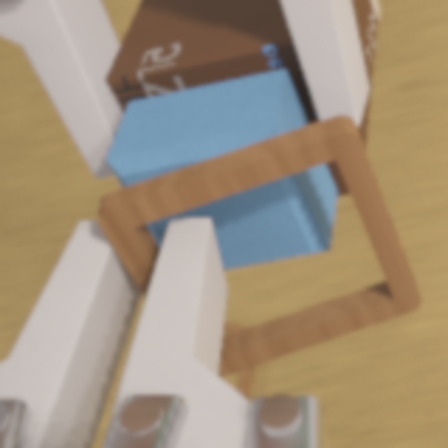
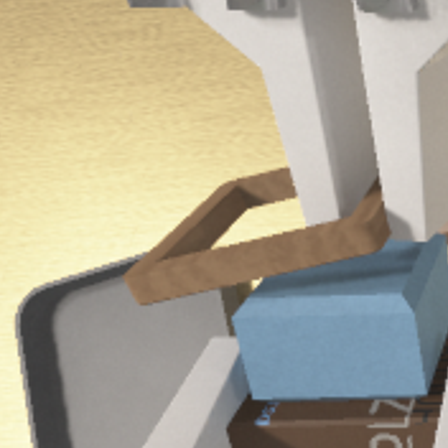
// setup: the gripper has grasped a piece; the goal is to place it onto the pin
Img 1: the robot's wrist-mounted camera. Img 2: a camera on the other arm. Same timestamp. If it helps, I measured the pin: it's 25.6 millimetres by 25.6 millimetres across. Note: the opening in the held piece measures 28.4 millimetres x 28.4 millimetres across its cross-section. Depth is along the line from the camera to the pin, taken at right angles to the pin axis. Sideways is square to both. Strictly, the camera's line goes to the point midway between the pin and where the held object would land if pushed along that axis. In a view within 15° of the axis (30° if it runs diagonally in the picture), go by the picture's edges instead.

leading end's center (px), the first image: (270, 245)
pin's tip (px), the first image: (220, 216)
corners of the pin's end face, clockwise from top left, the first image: (121, 176), (263, 147), (312, 253), (182, 277)
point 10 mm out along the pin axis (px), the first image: (208, 264)
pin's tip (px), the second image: (345, 261)
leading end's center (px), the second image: (299, 225)
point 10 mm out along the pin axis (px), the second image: (334, 200)
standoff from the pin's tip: 4.7 mm
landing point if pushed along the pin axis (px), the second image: (305, 253)
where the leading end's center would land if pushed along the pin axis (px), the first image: (274, 223)

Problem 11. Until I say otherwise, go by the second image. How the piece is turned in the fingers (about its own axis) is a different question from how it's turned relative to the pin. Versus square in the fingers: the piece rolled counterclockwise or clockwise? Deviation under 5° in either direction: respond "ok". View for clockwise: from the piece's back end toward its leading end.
counterclockwise

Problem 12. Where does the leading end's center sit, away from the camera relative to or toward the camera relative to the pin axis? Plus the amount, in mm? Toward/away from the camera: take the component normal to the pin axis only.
away, 5.7 mm

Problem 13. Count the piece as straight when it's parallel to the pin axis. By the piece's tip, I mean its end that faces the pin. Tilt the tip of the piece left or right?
Left

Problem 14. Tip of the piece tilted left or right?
Right

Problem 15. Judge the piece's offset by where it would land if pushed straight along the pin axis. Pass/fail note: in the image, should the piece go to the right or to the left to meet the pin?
To the right

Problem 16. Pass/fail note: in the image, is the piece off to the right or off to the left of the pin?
Off to the left

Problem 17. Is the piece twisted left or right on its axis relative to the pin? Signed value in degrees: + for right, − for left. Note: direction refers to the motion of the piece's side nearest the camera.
0
